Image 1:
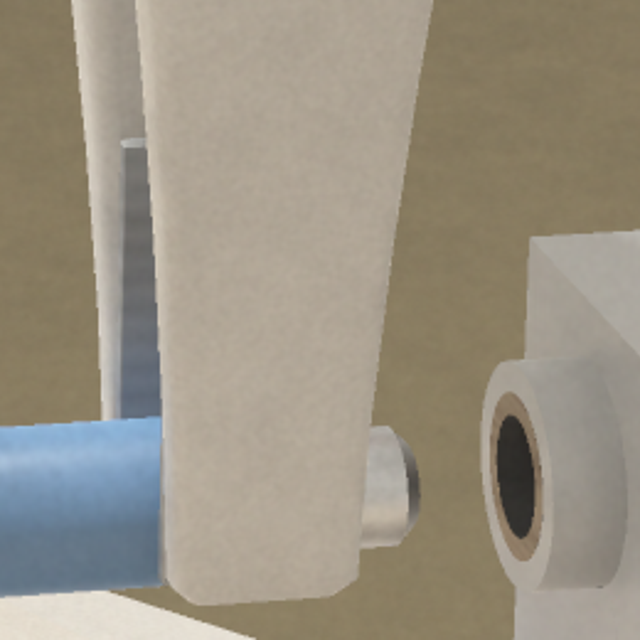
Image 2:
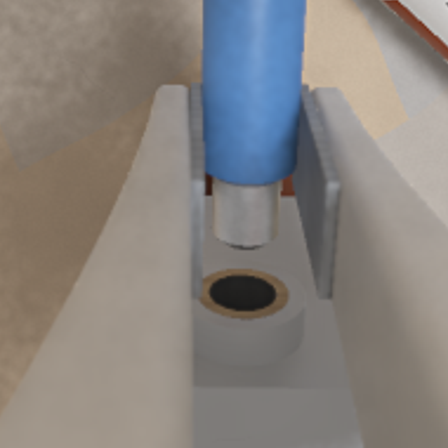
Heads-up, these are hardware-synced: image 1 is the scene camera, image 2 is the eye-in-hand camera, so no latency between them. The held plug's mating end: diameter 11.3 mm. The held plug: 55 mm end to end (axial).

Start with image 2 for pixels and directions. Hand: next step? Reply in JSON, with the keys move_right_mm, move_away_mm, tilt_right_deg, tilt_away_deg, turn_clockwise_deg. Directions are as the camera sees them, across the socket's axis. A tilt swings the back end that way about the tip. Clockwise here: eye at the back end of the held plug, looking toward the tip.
{"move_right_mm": 0.0, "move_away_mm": 0.0, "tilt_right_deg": 0, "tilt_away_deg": 0, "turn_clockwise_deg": 0}
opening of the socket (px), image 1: (516, 476)
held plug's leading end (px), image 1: (408, 484)
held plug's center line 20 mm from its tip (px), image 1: (203, 498)
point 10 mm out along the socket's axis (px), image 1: (415, 483)
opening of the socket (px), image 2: (242, 292)
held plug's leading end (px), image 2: (244, 238)
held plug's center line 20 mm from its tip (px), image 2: (249, 128)
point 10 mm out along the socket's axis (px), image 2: (244, 241)
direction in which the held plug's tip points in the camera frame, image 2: [-0.02, 0.93, 0.38]
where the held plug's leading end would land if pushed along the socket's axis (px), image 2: (242, 292)
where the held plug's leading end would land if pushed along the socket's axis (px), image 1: (516, 477)
